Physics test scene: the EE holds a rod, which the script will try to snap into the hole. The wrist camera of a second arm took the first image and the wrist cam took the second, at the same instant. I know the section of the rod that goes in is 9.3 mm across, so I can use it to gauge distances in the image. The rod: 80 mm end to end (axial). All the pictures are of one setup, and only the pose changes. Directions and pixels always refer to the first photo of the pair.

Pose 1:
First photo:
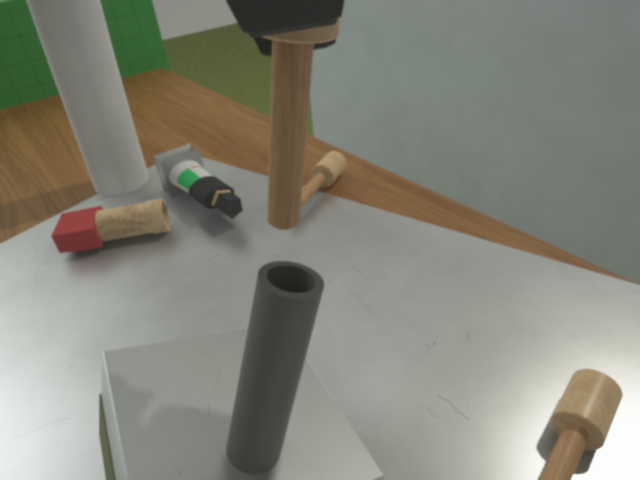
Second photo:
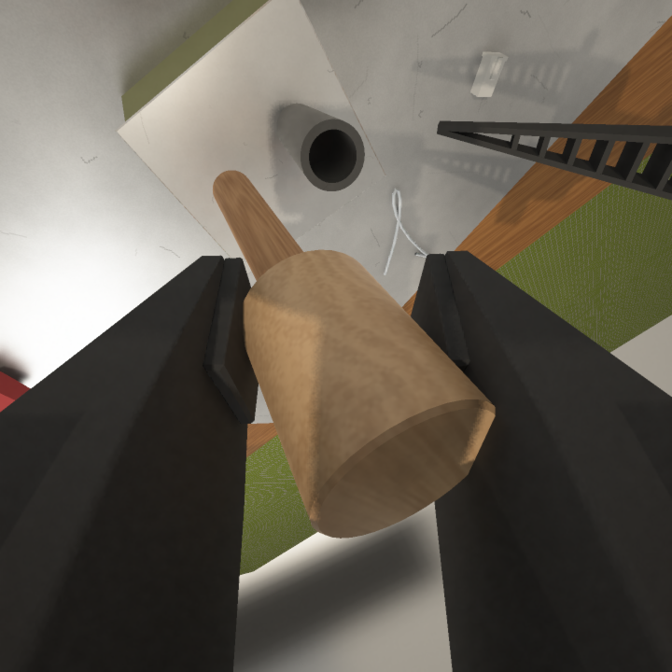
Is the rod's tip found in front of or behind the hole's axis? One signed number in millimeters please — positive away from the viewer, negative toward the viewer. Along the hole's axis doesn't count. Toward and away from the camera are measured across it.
25.6

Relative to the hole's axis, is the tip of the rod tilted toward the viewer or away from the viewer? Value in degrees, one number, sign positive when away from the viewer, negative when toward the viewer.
11.0

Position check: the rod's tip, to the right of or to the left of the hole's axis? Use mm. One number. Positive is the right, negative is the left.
-5.1
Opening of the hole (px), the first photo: (291, 278)
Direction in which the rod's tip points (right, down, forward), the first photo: [-0.09, 0.79, 0.61]

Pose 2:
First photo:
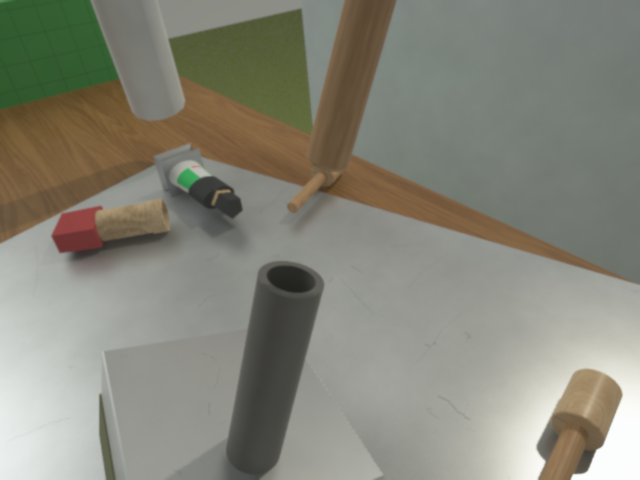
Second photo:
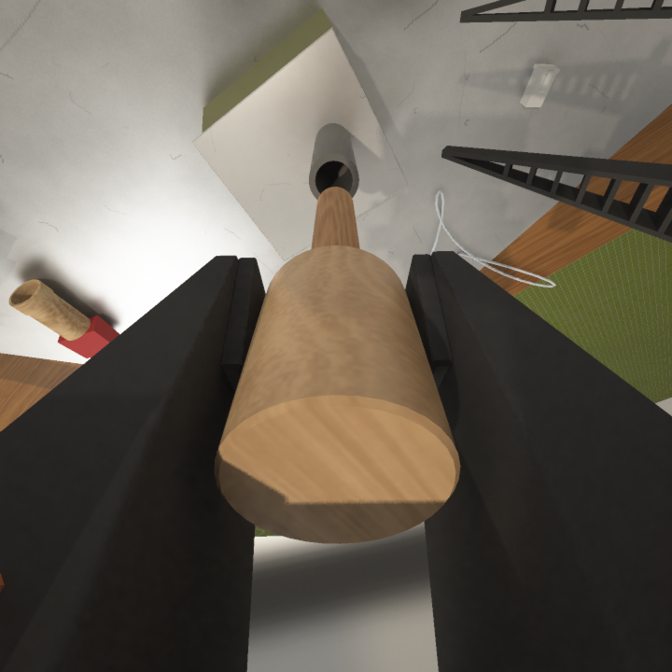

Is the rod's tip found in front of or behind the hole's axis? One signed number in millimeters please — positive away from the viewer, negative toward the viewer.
-0.1

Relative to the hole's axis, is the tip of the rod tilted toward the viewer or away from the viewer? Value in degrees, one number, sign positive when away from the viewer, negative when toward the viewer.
-0.5

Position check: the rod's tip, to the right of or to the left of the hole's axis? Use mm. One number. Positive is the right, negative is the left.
2.0
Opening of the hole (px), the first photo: (291, 278)
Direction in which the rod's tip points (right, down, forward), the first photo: [-0.25, 0.87, 0.43]

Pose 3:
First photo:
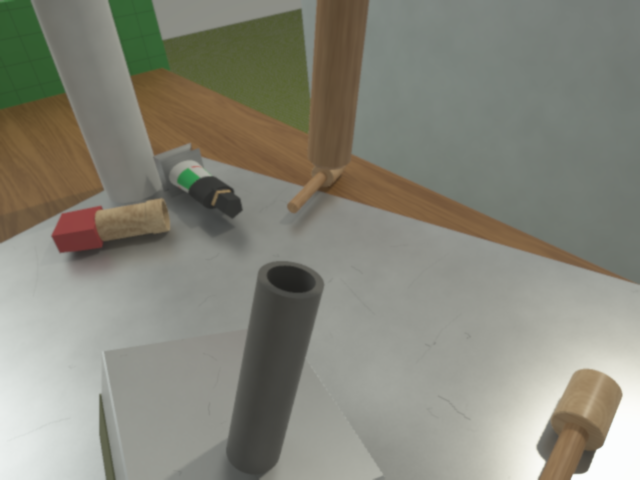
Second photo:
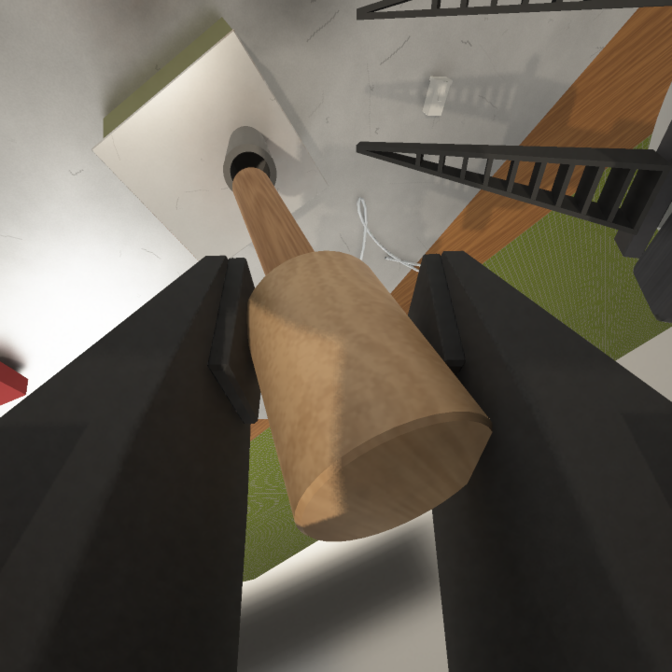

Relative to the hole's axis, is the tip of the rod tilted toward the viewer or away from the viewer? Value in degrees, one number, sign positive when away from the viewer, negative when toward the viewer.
7.9

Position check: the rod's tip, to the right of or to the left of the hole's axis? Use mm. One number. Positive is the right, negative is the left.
2.4
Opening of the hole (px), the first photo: (291, 278)
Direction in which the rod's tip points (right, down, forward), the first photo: [-0.07, 0.83, 0.56]

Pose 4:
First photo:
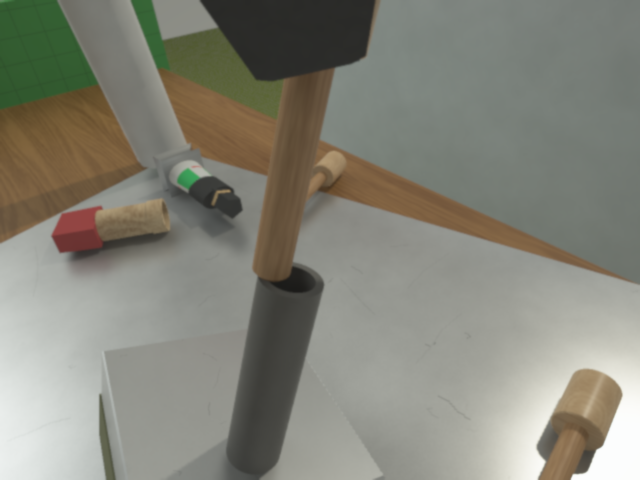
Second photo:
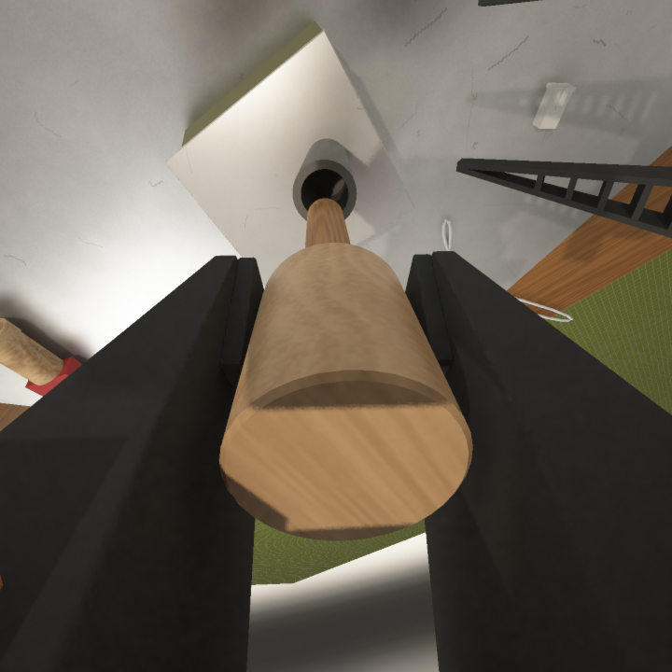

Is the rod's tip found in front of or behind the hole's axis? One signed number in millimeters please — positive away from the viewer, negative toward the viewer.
0.1

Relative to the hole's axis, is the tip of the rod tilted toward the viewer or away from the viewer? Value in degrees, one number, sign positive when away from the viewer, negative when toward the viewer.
2.2

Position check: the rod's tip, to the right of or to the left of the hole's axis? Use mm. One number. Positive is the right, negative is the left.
-5.2
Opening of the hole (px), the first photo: (291, 278)
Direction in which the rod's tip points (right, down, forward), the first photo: [-0.21, 0.86, 0.47]

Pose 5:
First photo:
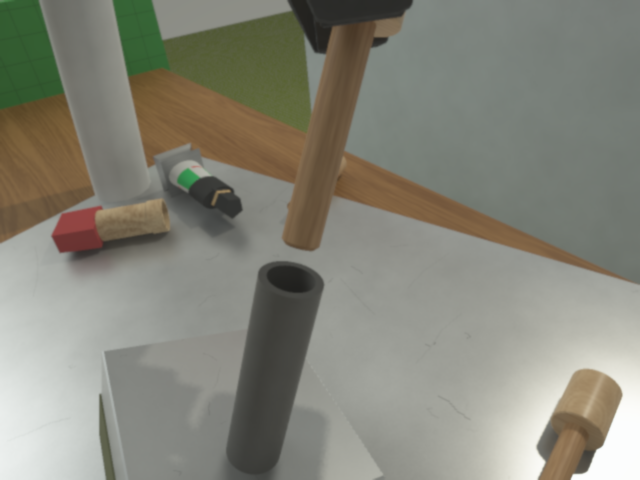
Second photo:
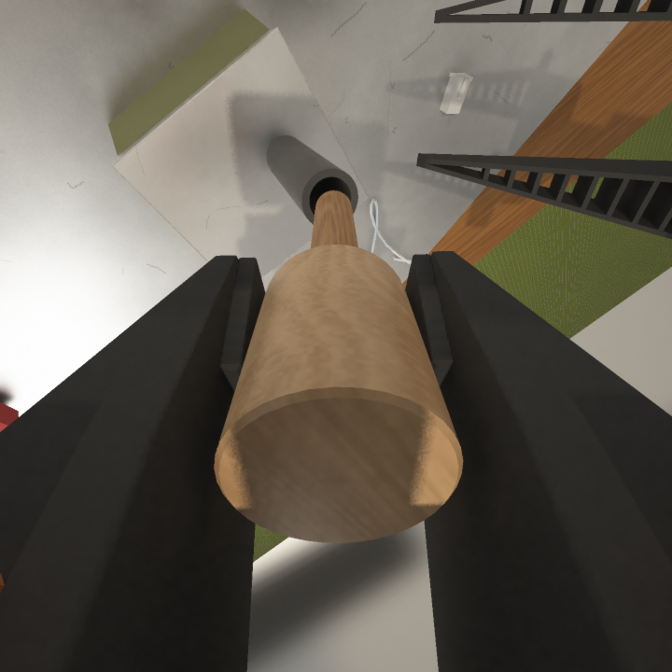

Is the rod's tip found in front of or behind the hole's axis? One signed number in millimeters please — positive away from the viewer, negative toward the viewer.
1.6

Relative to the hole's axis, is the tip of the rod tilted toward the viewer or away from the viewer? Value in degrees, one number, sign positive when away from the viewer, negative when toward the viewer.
-16.9

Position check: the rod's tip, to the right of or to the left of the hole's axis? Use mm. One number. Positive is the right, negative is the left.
0.3
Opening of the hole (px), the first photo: (291, 278)
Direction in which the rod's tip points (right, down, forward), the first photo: [-0.25, 0.96, 0.16]

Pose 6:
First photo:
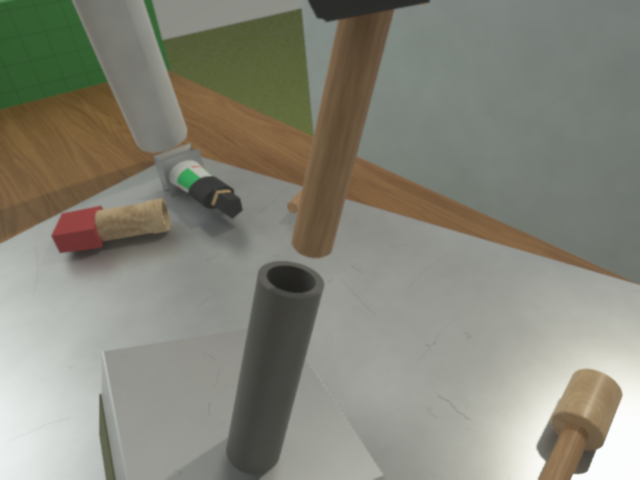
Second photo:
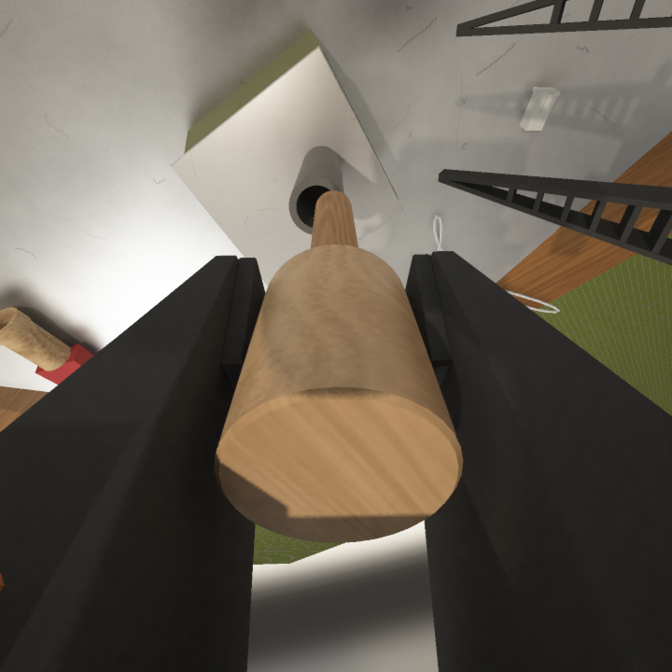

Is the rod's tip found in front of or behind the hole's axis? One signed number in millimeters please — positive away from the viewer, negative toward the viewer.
-4.6

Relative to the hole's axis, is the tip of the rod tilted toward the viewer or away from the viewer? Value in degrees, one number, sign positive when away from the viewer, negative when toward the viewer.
0.0

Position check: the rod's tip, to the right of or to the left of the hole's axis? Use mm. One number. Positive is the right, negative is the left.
2.9
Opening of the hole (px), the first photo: (291, 278)
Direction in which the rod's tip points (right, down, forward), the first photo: [-0.21, 0.87, 0.44]
